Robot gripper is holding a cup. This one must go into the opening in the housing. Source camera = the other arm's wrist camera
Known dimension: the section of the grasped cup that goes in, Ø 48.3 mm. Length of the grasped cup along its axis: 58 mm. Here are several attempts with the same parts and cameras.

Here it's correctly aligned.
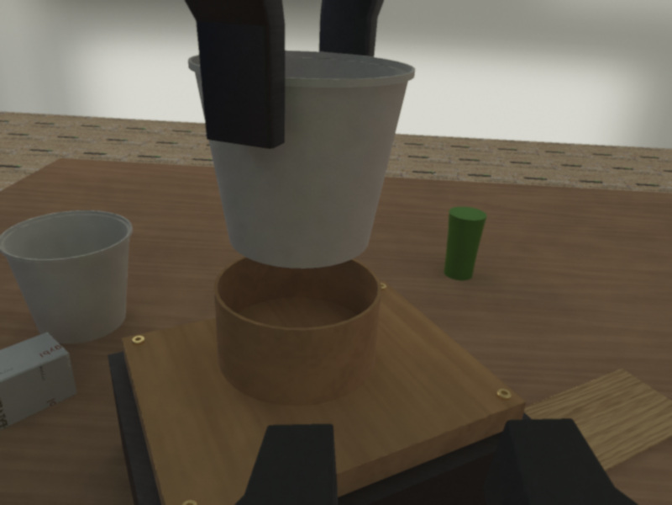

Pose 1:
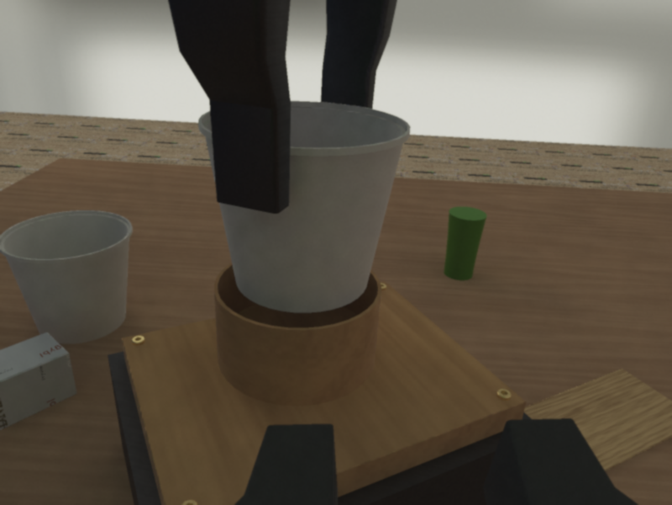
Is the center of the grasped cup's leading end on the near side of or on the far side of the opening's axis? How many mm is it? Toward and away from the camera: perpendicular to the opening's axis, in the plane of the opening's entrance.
Far side, 4 mm
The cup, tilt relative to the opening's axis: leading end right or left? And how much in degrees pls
0°
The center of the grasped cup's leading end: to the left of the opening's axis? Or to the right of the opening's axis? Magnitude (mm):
Right, 1 mm
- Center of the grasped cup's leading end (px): (302, 277)
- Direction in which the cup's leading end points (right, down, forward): [-0.04, 0.90, 0.43]
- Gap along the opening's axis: 0 mm
